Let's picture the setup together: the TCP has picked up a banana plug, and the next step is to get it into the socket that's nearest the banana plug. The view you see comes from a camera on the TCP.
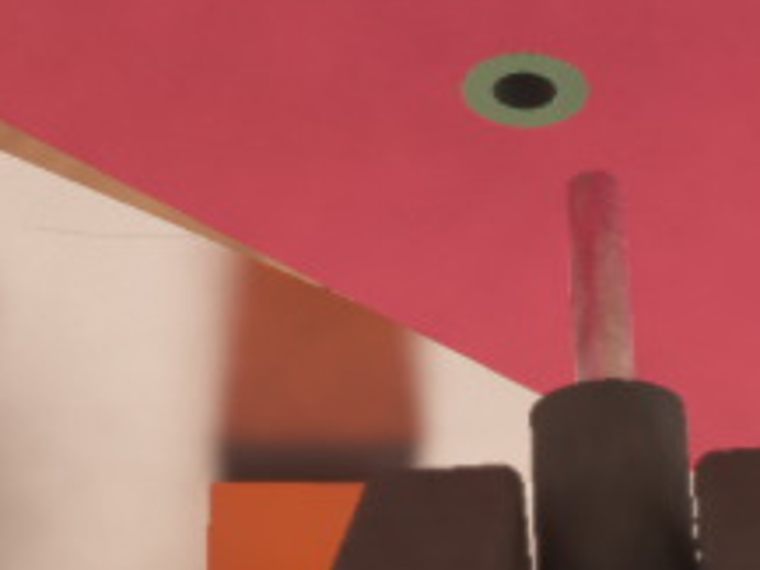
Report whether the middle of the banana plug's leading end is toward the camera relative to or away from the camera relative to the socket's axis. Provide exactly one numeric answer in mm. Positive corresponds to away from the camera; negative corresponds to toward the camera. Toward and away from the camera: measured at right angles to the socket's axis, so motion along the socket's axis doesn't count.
3.8

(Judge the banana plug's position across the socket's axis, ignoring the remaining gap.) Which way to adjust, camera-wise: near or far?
Near.

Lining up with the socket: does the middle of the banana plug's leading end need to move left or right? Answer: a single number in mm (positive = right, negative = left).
-4.9

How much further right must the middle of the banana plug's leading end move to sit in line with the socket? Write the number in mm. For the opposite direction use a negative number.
-4.9

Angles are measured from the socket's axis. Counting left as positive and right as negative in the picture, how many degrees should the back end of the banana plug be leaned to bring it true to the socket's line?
3°

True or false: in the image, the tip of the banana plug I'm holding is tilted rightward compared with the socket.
False
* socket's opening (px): (524, 90)
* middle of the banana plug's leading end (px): (593, 180)
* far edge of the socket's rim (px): (524, 109)
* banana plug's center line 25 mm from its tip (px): (612, 514)
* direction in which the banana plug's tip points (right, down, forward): [-0.03, -0.86, 0.51]
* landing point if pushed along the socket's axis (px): (593, 122)
